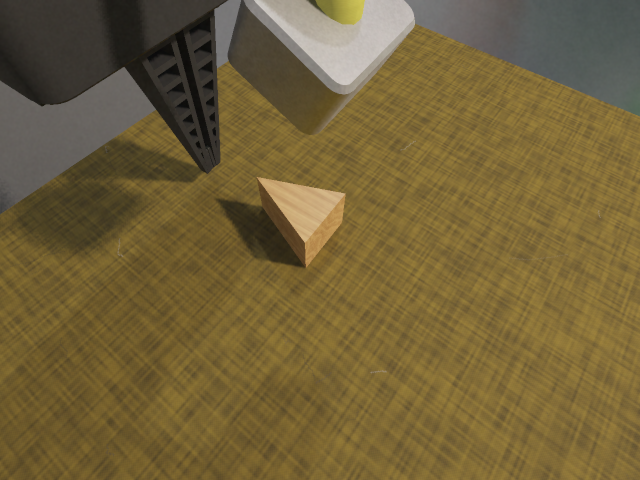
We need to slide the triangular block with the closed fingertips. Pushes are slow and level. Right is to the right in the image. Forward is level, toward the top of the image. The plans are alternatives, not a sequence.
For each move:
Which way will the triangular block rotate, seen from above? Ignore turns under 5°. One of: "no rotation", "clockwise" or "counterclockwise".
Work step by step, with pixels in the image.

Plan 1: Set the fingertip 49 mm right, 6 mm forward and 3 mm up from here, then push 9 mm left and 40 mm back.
Center of mass: (302, 218)
Path: (286, 157) to (268, 206)
Looking along the push, its line passes 22 mm right of the center of mass.
Pushing on the right turns it counterclockwise.
Answer: counterclockwise

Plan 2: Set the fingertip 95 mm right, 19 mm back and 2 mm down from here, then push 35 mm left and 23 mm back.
Center of mass: (302, 218)
Path: (357, 192) to (301, 222)
The line of the push goes through the center of mass.
The fingertip meets that side 44° from head-on, so it slides along it, and the force ends up left of the center of mass.
That turns it clockwise.
Answer: clockwise

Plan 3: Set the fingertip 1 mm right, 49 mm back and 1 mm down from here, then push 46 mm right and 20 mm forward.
Center of mass: (302, 218)
Path: (200, 231) to (280, 205)
Looking along the push, its line passes 16 mm left of the center of mass.
Pushing on the left turns it clockwise.
Answer: clockwise

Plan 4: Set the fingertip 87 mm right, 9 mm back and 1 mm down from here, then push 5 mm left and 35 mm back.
Center of mass: (302, 218)
Path: (345, 178) to (339, 225)
Looking along the push, its line passes 22 mm left of the center of mass.
Pushing on the left turns it clockwise.
Answer: clockwise

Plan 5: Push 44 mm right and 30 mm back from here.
Center of mass: (302, 218)
Path: (210, 166) to (275, 204)
The line of the push goes through the center of mass.
That leaves almost no lever to turn it.
Answer: no rotation
